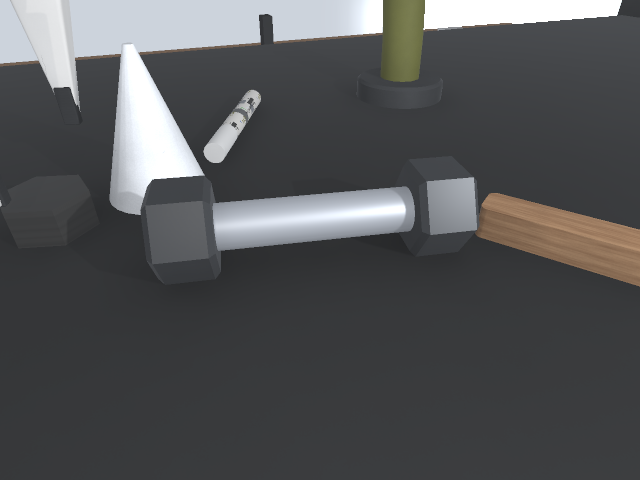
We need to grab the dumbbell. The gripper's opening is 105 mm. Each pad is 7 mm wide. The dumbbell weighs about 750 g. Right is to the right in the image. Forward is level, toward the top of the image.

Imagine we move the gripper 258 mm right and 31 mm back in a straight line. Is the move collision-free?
No.
